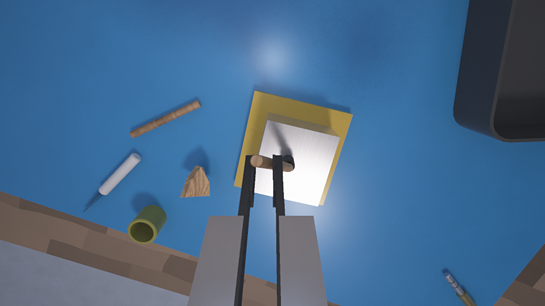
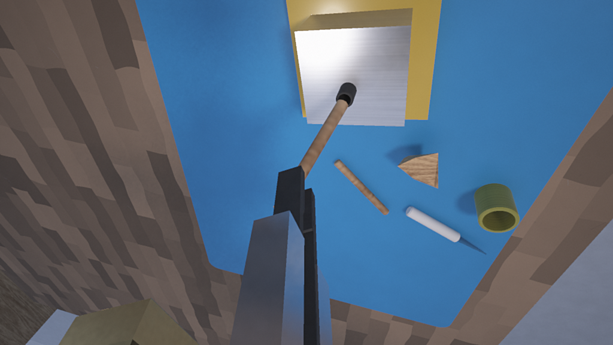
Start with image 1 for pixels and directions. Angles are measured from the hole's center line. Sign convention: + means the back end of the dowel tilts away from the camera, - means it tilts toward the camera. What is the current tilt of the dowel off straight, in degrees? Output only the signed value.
-26
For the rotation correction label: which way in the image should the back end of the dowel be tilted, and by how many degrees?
Right, 13°
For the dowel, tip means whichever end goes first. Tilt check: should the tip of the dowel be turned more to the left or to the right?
left
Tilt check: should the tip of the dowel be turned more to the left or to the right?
left
